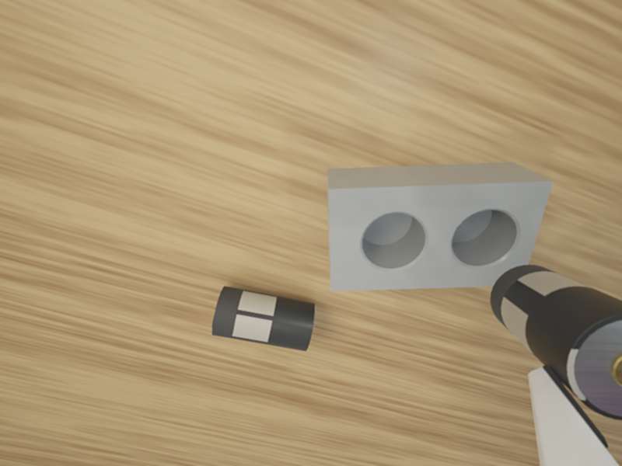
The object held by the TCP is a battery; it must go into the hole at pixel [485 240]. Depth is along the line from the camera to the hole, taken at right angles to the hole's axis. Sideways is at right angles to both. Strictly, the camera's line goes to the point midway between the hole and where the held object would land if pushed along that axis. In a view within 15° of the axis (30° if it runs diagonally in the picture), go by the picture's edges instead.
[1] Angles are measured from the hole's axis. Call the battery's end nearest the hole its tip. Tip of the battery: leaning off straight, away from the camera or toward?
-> Away
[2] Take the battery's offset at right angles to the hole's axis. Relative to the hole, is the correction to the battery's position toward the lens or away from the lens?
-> Toward the lens
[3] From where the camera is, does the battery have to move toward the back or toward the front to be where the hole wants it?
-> front
